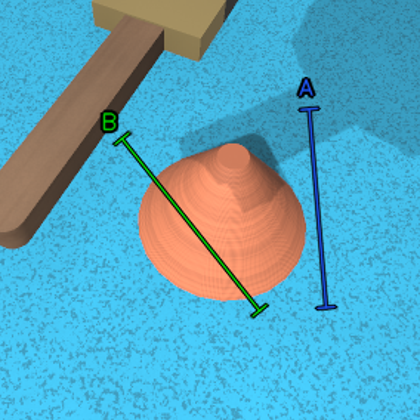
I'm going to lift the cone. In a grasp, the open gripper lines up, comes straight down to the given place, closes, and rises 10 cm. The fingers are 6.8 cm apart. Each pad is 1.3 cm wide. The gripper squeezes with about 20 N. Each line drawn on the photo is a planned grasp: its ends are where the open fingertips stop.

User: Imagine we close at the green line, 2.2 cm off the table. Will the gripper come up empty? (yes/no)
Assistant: yes
